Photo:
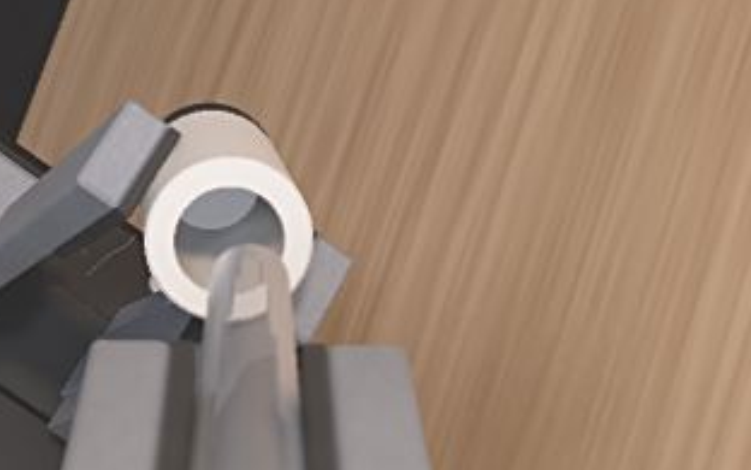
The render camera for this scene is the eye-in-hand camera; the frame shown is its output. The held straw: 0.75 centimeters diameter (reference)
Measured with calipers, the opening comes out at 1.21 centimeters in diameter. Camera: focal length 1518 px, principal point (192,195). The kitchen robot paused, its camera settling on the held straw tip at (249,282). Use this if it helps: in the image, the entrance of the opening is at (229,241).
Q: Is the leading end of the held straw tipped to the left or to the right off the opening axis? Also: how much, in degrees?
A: 5° right

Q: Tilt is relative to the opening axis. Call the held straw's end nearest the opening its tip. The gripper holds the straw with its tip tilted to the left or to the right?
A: The tip is tilted to the right.

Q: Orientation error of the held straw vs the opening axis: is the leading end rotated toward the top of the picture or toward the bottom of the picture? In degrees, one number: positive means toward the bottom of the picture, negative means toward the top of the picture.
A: 0

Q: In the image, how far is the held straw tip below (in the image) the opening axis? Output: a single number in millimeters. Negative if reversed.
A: -1

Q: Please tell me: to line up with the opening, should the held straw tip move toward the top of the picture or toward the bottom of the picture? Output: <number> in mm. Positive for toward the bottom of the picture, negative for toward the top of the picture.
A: 1
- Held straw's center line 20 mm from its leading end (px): (248,350)
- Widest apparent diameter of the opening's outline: 112 px
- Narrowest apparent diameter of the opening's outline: 108 px
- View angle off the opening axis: 15°
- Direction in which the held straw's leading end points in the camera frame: [0.04, -0.21, 0.98]
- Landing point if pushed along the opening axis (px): (231,227)
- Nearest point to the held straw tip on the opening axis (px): (246,298)
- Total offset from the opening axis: 1 mm
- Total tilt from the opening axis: 5°
